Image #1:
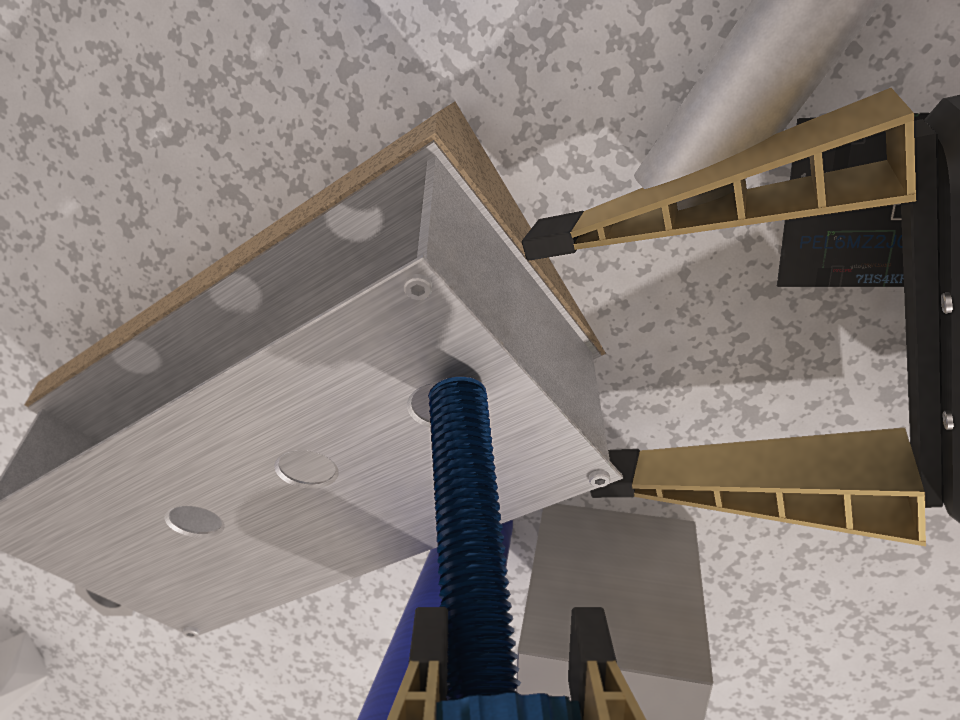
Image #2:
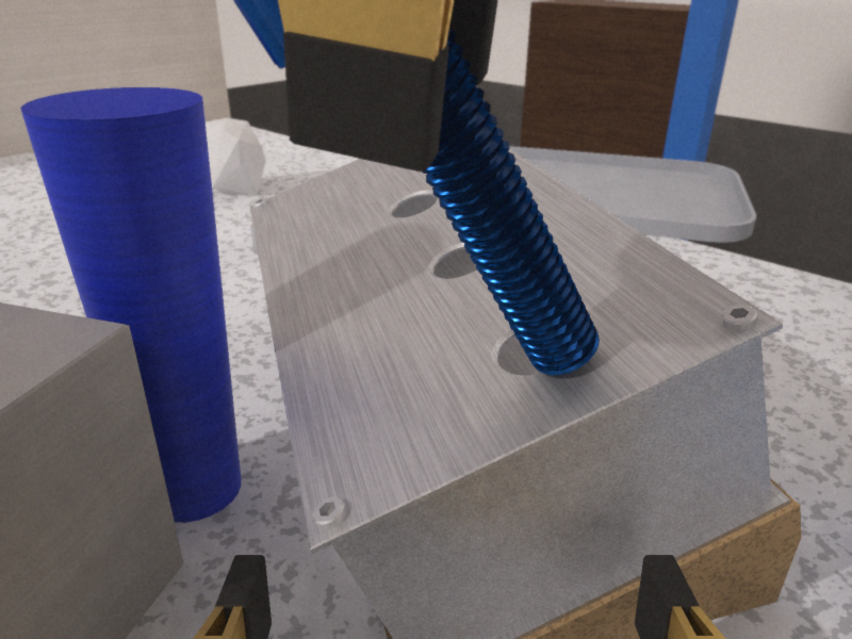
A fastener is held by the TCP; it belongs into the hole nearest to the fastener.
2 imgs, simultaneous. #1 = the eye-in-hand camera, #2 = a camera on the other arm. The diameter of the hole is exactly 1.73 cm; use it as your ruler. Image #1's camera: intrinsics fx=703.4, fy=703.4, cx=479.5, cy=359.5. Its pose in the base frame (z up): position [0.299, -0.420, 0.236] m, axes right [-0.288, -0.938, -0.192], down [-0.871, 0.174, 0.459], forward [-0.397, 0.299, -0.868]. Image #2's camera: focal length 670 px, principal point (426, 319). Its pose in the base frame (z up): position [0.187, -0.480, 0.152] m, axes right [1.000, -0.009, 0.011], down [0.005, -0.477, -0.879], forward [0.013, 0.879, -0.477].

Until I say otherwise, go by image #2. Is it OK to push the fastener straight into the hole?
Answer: Not yet. Swing the fastener's rear end 10 deg right and 2 deg farther from the camera, pivoting on its tip. Shift the fastener 0.0066 m left and 0.0071 m farther from the camera. Then push it straight in.
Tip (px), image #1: (457, 392)
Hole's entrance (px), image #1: (442, 406)
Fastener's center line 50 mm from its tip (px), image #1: (473, 575)
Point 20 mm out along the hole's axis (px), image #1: (439, 464)
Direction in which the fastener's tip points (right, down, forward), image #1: [-0.09, -0.79, 0.60]
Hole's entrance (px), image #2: (532, 347)
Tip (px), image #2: (565, 349)
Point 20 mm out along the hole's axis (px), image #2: (511, 275)
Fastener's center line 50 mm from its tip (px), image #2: (463, 155)
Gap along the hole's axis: 0.0024 m
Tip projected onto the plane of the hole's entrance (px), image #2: (567, 358)
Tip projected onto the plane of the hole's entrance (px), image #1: (457, 385)
